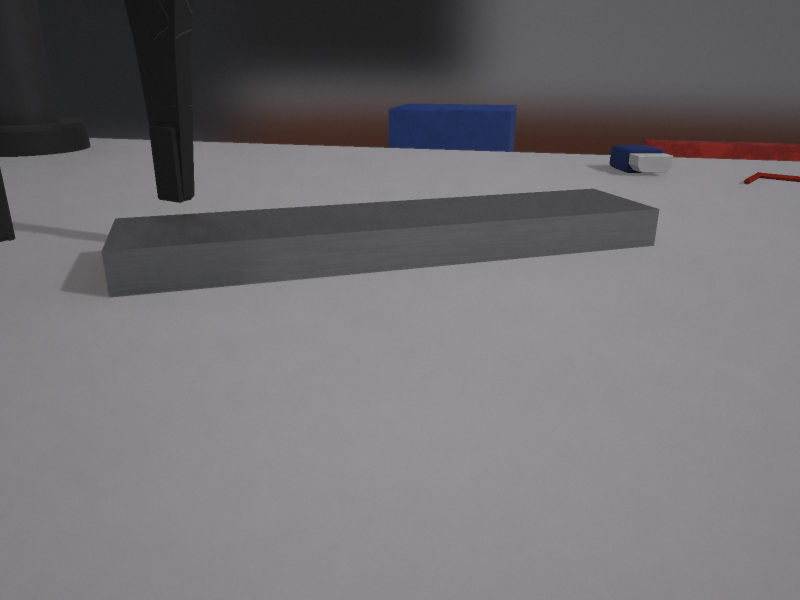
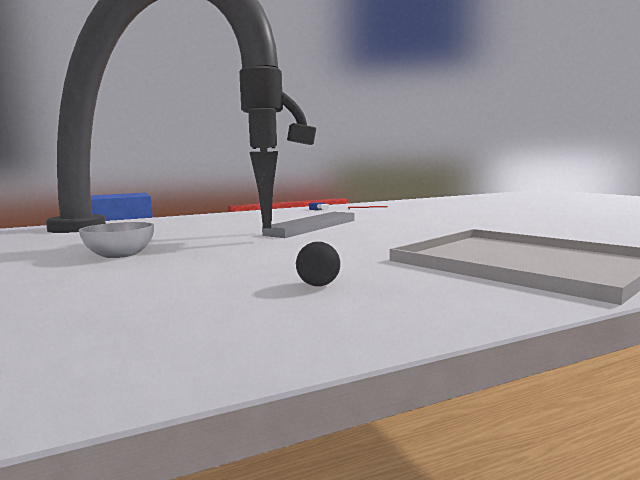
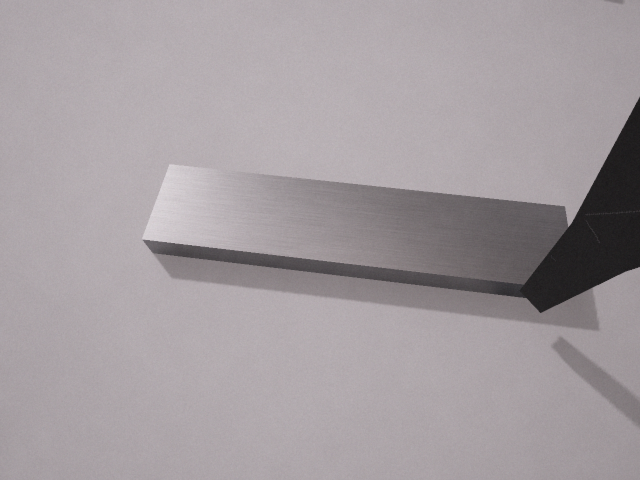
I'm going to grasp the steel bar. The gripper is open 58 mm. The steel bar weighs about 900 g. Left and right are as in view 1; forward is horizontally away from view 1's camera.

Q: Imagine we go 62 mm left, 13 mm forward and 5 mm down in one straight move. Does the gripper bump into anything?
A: No.
